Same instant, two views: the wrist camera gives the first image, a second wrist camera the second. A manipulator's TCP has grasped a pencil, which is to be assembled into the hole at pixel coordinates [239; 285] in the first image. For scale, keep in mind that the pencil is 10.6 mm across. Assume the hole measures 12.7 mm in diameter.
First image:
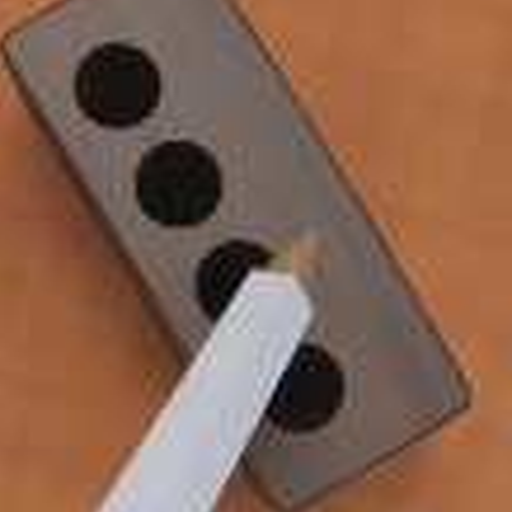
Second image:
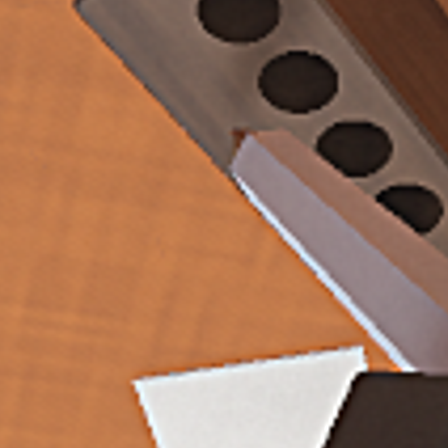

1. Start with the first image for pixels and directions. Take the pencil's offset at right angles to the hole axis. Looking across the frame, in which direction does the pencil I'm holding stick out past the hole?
To the right.

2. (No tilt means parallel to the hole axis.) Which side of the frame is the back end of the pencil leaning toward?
Left

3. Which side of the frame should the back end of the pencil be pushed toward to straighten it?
Right

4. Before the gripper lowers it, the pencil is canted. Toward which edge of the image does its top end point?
Left

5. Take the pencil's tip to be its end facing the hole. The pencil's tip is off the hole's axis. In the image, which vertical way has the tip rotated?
Up

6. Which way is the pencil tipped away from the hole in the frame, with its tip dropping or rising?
rising

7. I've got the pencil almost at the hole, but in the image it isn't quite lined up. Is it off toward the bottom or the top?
top

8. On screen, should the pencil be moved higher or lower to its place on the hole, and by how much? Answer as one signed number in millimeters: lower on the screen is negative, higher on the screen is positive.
-6.6 mm

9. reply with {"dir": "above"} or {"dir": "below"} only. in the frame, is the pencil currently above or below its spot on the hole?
{"dir": "above"}
